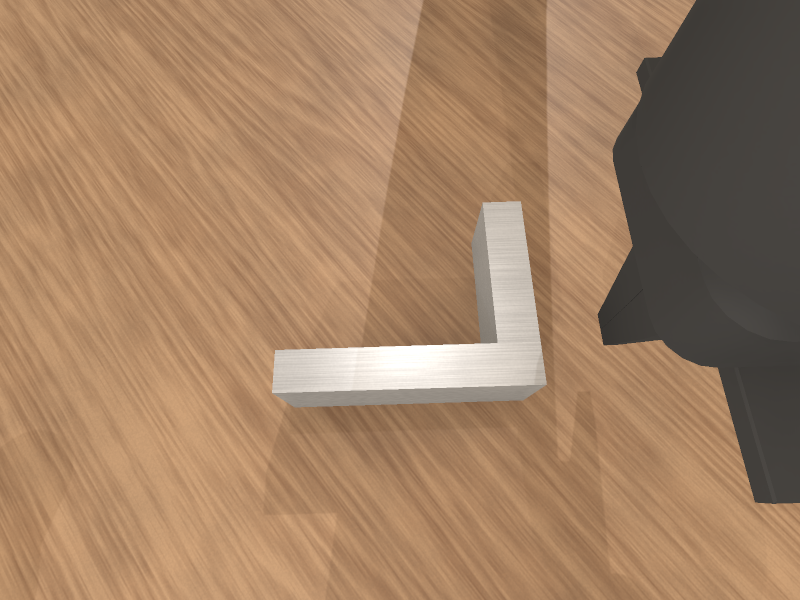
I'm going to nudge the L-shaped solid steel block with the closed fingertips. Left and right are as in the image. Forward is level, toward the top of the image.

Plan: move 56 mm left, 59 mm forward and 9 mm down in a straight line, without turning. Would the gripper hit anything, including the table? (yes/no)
yes
